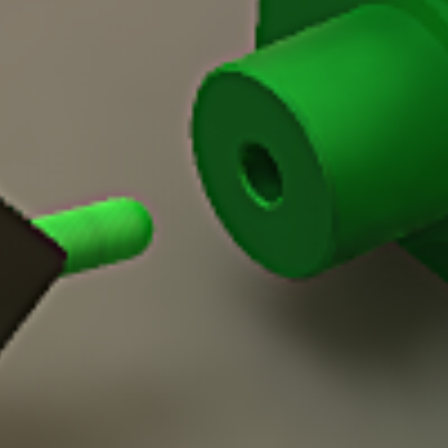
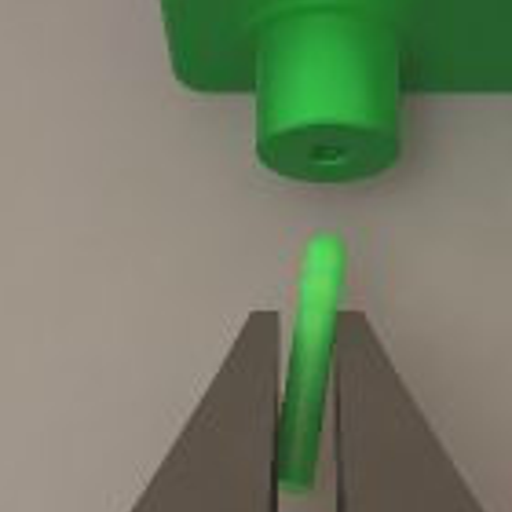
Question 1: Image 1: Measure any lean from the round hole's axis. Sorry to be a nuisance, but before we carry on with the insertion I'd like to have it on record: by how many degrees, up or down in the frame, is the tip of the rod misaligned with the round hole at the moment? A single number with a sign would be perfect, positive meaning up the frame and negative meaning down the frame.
-8°
